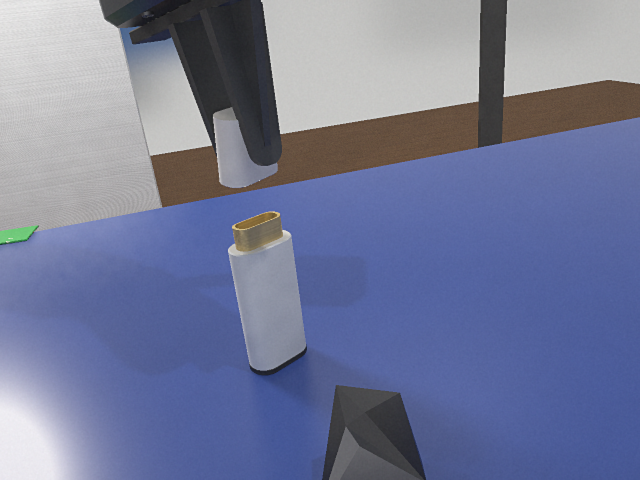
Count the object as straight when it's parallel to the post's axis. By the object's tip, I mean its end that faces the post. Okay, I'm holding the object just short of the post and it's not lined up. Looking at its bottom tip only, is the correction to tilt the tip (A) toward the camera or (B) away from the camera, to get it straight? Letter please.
A
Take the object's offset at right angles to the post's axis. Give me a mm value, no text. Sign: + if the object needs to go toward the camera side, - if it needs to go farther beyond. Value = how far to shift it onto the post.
2.9
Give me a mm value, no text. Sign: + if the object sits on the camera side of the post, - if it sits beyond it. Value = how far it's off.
-2.9
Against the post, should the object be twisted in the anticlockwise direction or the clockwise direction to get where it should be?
clockwise
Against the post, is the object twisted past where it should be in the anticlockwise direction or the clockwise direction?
anticlockwise
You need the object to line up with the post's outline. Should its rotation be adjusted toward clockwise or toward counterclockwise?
It should be adjusted toward clockwise.
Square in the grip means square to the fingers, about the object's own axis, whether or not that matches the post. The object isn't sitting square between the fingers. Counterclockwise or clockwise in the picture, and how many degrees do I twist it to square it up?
Clockwise, 9°
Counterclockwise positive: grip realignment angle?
-9°
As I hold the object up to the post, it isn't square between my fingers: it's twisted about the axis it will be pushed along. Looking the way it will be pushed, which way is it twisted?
Counterclockwise
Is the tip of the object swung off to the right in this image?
No.
